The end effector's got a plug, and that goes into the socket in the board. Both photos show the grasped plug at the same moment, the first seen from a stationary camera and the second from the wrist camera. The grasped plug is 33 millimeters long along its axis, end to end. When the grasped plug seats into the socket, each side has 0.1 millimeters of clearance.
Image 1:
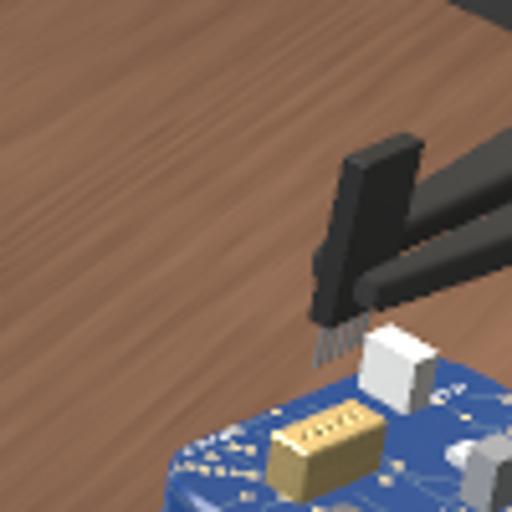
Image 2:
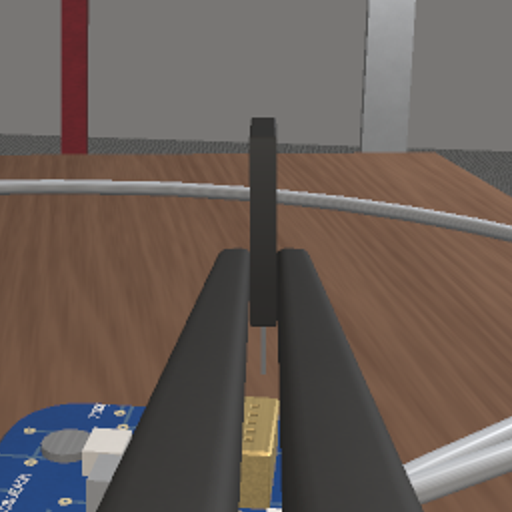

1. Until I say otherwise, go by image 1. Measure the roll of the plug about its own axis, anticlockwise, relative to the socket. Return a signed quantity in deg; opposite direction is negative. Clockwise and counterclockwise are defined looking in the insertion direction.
4

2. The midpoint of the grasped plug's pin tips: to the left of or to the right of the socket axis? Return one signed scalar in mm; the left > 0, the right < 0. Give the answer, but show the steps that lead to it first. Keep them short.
Tip at (337, 356), socket at (331, 425)
Gap along the axis ≈ 10.3 mm
Pushed straight in, it lands at (326, 419)
Its miss has a component of 5.9 px to the left
Scale that way ≈ 7.41 px/mm
Offset = 5.9 / 7.41 = 0.8 mm
Answer: 0.8

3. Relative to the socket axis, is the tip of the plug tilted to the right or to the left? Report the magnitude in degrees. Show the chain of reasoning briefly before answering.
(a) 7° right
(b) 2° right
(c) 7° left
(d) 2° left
Tip at (337, 356)
30 mm back along its center line: (380, 168)
If it were straight, that would be at (372, 165)
The difference has a component of 8.6 px to the right
At about 7.65 px/mm, that's 8.6 / 7.65 = 1.1 mm
Its back end leans asin(1.1 / 30) = 2° that way, so its tip points to the left
Answer: d

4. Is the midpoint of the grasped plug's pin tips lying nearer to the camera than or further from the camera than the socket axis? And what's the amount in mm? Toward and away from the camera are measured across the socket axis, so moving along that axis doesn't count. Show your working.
Image 1: tip at (337, 356), socket at (331, 425)
Image 2: tip at (263, 357), socket at (251, 422)
Let g be the gap along the axis, d the offset away from image 1's camera, and s the offset to the right in image 1
s ≈ -0.8 mm
In image 1 it looks 9.5 mm out along the axis: 0.86 g + 0.51 d = 9.5
In image 2 it looks 8.8 mm out along the axis: 0.89 g - 0.39 d - 0.24 s = 8.8
Solving: g = 10.3 mm, d = 1.3 mm
Answer: 1.3 mm further

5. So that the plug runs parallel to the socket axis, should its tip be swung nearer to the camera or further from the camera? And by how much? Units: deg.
0°

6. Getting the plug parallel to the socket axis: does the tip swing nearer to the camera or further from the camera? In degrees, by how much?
0°
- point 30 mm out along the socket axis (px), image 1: (365, 237)
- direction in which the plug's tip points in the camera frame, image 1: [-0.10, 0.91, 0.39]
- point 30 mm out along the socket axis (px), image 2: (258, 219)
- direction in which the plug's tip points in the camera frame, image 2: [0.00, 0.98, 0.19]
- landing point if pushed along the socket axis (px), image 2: (261, 424)
